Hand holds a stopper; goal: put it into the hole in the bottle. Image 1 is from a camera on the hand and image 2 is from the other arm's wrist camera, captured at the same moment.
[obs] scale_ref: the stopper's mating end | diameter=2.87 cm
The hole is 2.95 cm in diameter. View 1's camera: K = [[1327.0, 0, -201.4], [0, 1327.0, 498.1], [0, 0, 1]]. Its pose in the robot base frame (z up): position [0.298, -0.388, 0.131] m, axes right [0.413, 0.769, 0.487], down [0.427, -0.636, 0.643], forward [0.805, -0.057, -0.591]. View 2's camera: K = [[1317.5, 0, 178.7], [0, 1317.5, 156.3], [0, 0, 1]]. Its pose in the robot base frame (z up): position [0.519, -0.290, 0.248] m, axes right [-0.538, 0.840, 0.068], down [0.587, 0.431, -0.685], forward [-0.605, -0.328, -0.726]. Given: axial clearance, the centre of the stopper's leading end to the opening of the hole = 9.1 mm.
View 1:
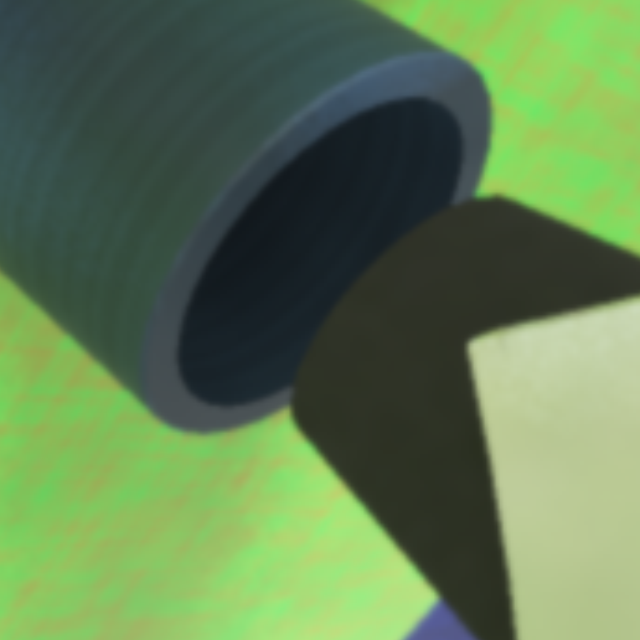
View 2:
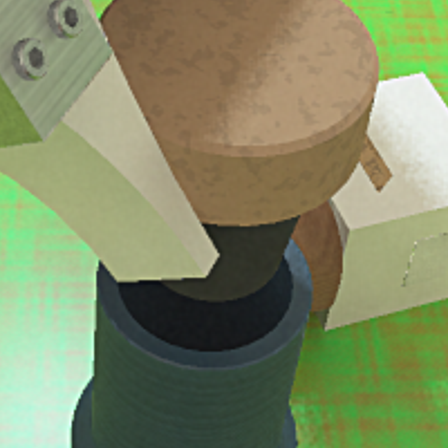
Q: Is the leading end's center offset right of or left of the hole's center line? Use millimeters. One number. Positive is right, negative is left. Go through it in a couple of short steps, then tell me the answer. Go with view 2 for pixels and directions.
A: Leading end at (211, 244), hole at (205, 278)
Gap along the axis ≈ 9.1 mm
Pushed straight in, it lands at (206, 279)
Its miss has a component of 1.4 px right
Scale that way ≈ 5.99 px/mm
Offset = 1.4 / 5.99 = 0.2 mm
Answer: 0.2
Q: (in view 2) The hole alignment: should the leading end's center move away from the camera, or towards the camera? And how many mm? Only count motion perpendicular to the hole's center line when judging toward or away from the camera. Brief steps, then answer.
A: View 2: leading end at (211, 244), hole at (205, 278)
View 1: leading end at (407, 324), hole at (321, 263)
Let g be the gap along the axis, d the offset away from view 2's camera, and s the offset to the right in view 2
s ≈ 0.2 mm
In view 2 it looks 5.6 mm out along the axis: 0.62 g + 0.78 d = 5.6
In view 1 it looks 8.1 mm out along the axis: 0.88 g - 0.47 d - 0.03 s = 8.1
Solving: g = 9.2 mm, d = -0.1 mm
Answer: away, 0.1 mm
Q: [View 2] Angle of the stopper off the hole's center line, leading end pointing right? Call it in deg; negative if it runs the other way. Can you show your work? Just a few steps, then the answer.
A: Leading end at (211, 244)
30 mm back along its center line: (228, 112)
If it were straight, that would be at (229, 112)
The difference has a component of 1.1 px left
At about 6.88 px/mm, that's 1.1 / 6.88 = 0.2 mm
Its back end leans asin(0.2 / 30) = 0° that way
Answer: 0
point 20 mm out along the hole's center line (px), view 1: (516, 410)
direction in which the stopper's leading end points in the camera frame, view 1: [-0.48, -0.65, 0.59]
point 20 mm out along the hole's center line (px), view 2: (215, 199)
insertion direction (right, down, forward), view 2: [-0.07, 0.68, 0.73]
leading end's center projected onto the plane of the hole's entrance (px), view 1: (323, 261)
